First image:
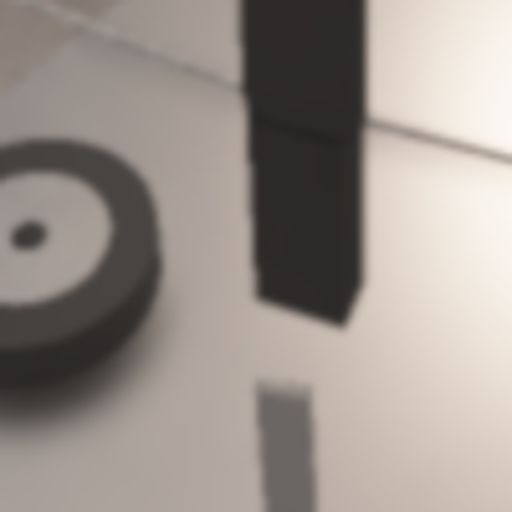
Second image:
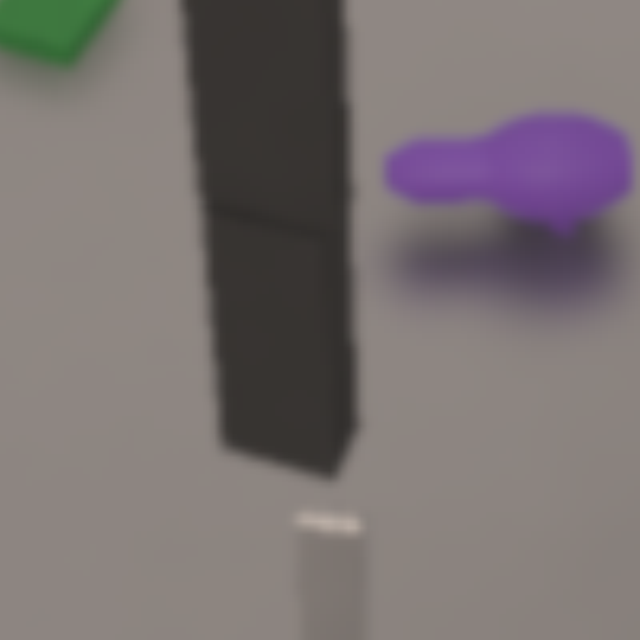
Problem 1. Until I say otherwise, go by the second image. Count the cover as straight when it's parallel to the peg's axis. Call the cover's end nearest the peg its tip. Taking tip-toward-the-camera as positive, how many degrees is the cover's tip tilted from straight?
2 degrees
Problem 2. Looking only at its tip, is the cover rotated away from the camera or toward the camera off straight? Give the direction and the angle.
Toward the camera, 2°
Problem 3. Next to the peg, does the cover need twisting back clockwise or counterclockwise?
counterclockwise
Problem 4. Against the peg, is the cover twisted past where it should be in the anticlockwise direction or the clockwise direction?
clockwise
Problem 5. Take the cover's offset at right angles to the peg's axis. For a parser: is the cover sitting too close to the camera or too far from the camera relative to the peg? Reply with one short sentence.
It is too close to the camera.
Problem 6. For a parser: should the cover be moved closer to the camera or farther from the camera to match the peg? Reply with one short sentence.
It should be moved farther from the camera.
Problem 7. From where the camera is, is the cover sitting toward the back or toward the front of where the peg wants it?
front
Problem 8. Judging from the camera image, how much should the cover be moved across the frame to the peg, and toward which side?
3 mm toward the right
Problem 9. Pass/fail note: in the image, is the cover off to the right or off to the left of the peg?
Off to the left
